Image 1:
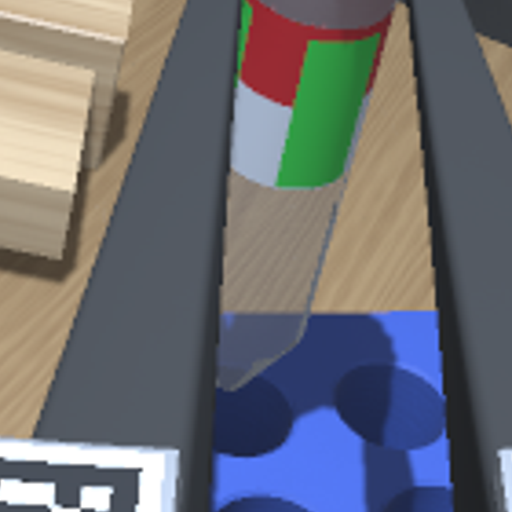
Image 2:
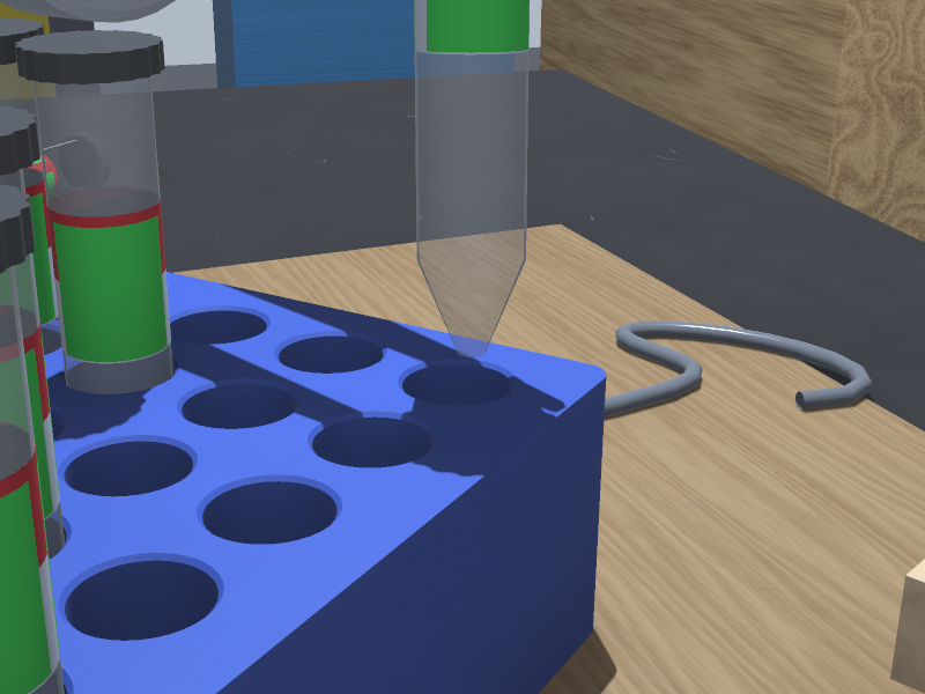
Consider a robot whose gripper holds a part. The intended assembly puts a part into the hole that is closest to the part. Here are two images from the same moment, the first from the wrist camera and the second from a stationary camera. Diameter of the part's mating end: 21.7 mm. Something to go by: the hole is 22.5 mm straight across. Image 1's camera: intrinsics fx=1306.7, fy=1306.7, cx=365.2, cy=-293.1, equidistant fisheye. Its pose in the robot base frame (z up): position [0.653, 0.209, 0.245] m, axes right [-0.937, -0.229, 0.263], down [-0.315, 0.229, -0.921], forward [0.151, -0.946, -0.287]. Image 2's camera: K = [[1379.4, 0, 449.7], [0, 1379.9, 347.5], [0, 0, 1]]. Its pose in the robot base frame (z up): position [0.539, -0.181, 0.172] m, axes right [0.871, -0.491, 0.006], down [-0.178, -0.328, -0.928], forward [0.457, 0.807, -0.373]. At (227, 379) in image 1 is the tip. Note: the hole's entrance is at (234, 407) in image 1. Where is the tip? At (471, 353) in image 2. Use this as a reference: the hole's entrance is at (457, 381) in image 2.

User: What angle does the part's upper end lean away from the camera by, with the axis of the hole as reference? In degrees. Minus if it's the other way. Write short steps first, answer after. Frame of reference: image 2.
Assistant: Tip at (471, 353)
50 mm back along its center line: (471, 103)
If it were straight, that would be at (474, 107)
The difference has a component of 5.3 px away from the camera
At about 1.1 px/mm, that's 5.3 / 1.1 = 4.8 mm
Its upper end leans asin(4.8 / 50) = 6° that way, so its tip points towards the camera
Final answer: +6

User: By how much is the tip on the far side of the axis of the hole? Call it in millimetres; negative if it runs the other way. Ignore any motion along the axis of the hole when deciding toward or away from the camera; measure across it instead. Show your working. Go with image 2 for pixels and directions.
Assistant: Image 2: tip at (471, 353), hole at (457, 381)
Image 1: tip at (227, 379), hole at (234, 407)
Let g be the gap along the axis, d the offset away from image 2's camera, and s the offset to the right in image 2
s ≈ 2.8 mm
In image 2 it looks 5.6 mm out along the axis: 0.92 g + 0.4 d = 5.6
In image 1 it looks 4.7 mm out along the axis: 0.67 g - 0.61 d + 0.43 s = 4.7
Solving: g = 5.8 mm, d = 0.6 mm
Final answer: +0.6

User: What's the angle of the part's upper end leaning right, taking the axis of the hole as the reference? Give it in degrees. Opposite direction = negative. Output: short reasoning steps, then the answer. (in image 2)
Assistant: Tip at (471, 353)
50 mm back along its center line: (471, 103)
If it were straight, that would be at (474, 107)
The difference has a component of 2.7 px left
At about 5.26 px/mm, that's 2.7 / 5.26 = 0.5 mm
Its upper end leans asin(0.5 / 50) = 1° that way, so its tip points right
Final answer: -1
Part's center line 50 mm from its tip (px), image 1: (273, 187)
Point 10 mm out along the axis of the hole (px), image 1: (245, 373)
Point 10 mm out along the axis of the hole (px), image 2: (457, 335)
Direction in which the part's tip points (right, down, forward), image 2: [0.00, 0.96, 0.28]
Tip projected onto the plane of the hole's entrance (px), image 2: (470, 380)
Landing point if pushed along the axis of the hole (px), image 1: (221, 399)

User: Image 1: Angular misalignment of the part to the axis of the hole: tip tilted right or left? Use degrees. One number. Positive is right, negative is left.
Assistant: +3

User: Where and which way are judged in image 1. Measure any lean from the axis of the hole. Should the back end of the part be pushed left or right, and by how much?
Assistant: Right, 3°
